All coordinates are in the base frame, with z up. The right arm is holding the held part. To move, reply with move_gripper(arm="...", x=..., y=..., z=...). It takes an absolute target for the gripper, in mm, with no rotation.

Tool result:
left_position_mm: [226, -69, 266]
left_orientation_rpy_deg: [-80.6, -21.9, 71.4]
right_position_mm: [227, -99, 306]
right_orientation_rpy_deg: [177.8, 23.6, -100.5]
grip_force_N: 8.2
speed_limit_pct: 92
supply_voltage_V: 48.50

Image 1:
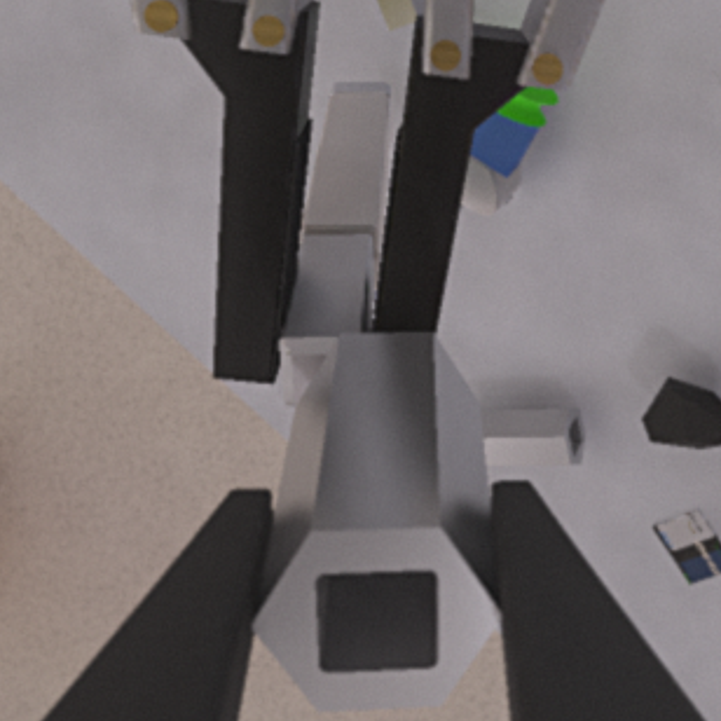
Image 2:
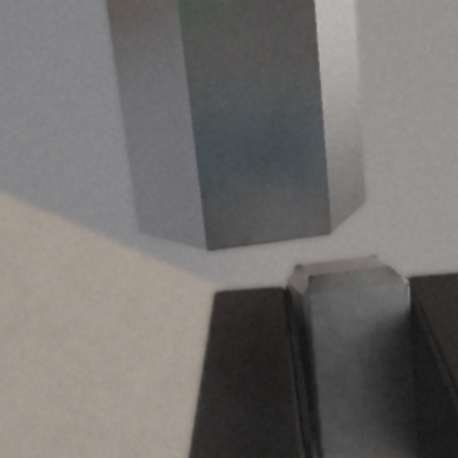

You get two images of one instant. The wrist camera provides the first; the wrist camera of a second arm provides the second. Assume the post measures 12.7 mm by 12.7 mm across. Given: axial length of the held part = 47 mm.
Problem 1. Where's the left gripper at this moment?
[226, -69, 266]
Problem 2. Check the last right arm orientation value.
[177.8, 23.6, -100.5]
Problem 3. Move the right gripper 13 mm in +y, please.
move_gripper(arm="right", x=227, y=-86, z=306)
